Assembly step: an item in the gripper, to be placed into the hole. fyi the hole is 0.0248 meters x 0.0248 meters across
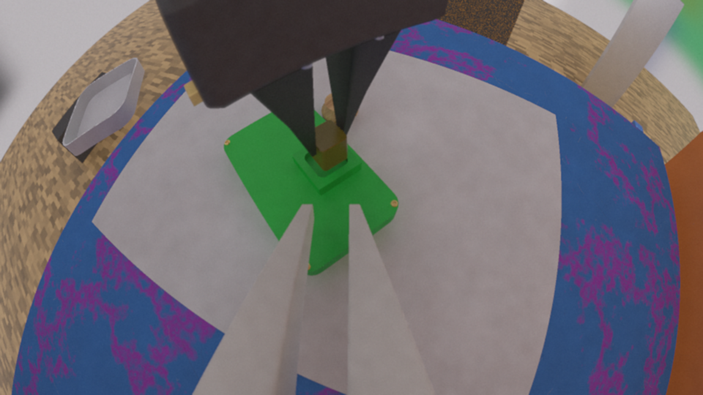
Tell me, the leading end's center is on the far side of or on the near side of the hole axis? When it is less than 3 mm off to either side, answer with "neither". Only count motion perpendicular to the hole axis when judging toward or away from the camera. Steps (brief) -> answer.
Leading end at (328, 155), hole at (326, 158)
Gap along the axis ≈ 3.3 mm
Pushed straight in, it lands at (329, 158)
Its miss has a component of 0.2 px to the far side
Scale that way ≈ 1.16 px/mm
Offset = 0.2 / 1.16 = 0.2 mm
Answer: neither

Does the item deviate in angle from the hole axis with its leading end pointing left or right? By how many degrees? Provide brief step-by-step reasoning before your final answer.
Leading end at (328, 155)
20 mm back along its center line: (326, 137)
If it were straight, that would be at (326, 137)
The difference has a component of 0.0 px left
At about 1.58 px/mm, that's 0.0 / 1.58 = 0.0 mm
Its back end leans asin(0.0 / 20) = 0° that way
Answer: 0°

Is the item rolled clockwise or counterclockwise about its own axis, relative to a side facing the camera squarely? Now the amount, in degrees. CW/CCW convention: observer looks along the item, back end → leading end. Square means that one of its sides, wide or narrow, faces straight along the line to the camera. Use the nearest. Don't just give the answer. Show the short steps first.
Across its leading end, its midline runs from (317, 162) to (339, 148)
Square to the camera, that would run from (314, 157) to (342, 153)
So it's rolled about 29° counterclockwise
Answer: Counterclockwise, 29°

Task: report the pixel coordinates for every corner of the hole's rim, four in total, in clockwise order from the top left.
(301, 156), (330, 139), (350, 161), (321, 180)

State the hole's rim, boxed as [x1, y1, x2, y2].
[301, 139, 350, 180]

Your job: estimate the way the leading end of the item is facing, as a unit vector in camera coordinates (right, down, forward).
[0.00, 0.44, 0.90]
